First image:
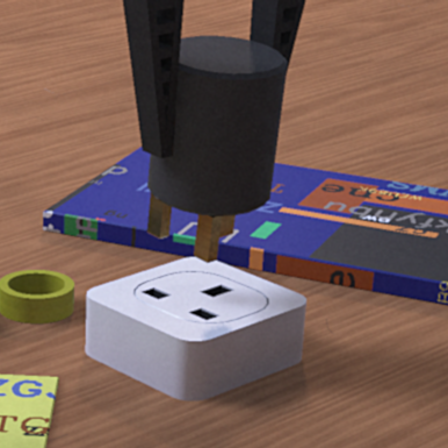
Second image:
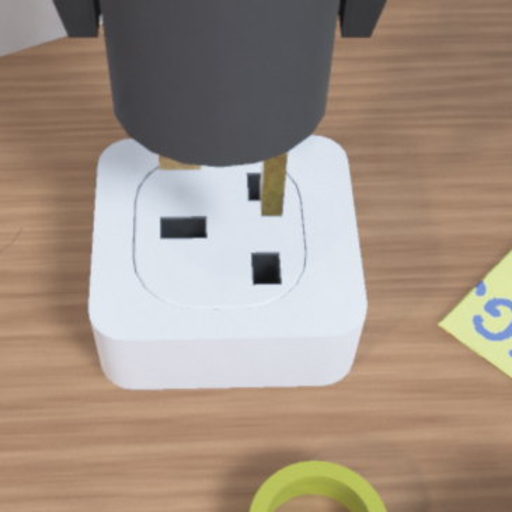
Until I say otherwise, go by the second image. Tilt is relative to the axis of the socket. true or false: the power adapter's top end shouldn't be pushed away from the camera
true
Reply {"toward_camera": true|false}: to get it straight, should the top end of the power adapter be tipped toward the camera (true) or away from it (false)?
{"toward_camera": true}
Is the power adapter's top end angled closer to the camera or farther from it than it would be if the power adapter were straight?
It's angled farther from the camera.
